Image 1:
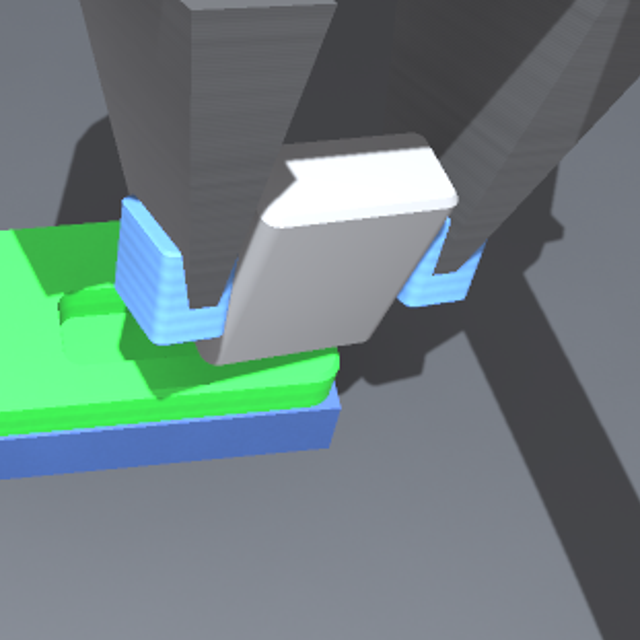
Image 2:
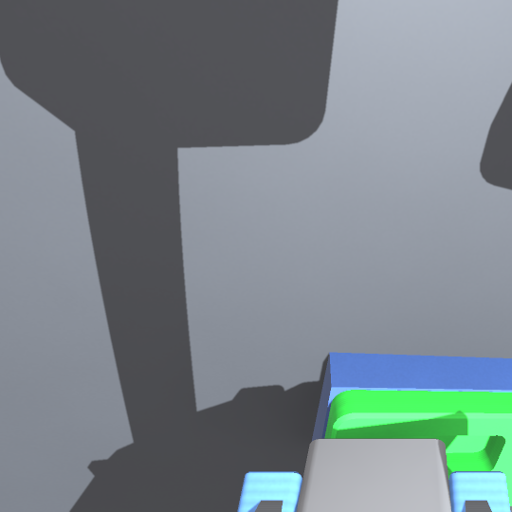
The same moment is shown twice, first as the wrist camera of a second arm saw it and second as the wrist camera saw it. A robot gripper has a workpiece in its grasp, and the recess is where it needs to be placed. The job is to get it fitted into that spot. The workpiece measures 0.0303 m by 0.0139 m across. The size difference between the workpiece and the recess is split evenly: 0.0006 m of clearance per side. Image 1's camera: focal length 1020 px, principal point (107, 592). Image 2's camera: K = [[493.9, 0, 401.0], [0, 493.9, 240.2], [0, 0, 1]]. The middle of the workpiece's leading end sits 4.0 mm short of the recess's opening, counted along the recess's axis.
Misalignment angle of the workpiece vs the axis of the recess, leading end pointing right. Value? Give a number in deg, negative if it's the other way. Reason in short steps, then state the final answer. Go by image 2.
Leading end at (378, 456)
10 mm back along its center line: (376, 497)
If it were straight, that would be at (384, 497)
The difference has a component of 8.0 px left
At about 4.78 px/mm, that's 8.0 / 4.78 = 1.7 mm
Its tail end leans asin(1.7 / 10) = 10° that way, so its leading end points right
Answer: +10
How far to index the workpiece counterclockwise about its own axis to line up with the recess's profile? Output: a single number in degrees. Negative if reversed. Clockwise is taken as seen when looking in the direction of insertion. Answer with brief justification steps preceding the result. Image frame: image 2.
Across its leading end, its midline runs from (315, 456) to (440, 456)
Matched to the recess, that would run from (316, 448) to (438, 465)
So it's rolled about 12° counterclockwise
Answer: -12
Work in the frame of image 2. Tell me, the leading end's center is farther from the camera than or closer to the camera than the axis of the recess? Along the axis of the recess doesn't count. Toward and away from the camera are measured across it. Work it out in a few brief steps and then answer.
Image 2: leading end at (378, 456), recess at (442, 456)
Image 1: leading end at (274, 322), recess at (156, 320)
Let g be the gap along the axis, d the offset away from image 2's camera, and s the offset to the right in image 2
s ≈ -15.0 mm
In image 2 it looks -3.8 mm out along the axis: 0.82 g + 0.57 d + 0.04 s = -3.8
In image 1 it looks 18.8 mm across the axis (right is positive): -0.53 d - 0.85 s = 18.8
Solving: g = 4.0 mm, d = -11.4 mm
Answer: Closer
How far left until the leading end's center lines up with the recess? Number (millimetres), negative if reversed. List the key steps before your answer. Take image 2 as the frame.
Leading end at (378, 456), recess at (442, 456)
Gap along the axis ≈ 4.0 mm
Pushed straight in, it lands at (375, 442)
Its miss has a component of 62.0 px left
Scale that way ≈ 4.13 px/mm
Offset = 62.0 / 4.13 = 15.0 mm
Answer: -15.0
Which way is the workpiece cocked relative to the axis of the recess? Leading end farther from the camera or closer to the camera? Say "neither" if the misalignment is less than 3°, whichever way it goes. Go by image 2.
Farther
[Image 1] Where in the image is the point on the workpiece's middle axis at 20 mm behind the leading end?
(321, 229)
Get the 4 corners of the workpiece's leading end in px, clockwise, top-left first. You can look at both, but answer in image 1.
(180, 303), (337, 281), (366, 339), (207, 365)
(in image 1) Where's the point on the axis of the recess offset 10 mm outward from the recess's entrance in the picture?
(159, 278)
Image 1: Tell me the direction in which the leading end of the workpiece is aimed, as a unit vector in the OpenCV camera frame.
[-0.19, 0.42, 0.89]
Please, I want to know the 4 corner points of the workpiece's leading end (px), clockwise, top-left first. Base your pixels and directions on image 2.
(313, 438), (441, 438), (439, 474), (318, 474)
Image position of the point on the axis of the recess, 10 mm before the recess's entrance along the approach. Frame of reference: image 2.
(453, 493)
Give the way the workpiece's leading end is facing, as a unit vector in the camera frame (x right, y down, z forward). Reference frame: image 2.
[0.00, -0.47, 0.88]
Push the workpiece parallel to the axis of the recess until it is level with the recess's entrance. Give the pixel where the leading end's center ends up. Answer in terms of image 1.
(270, 337)
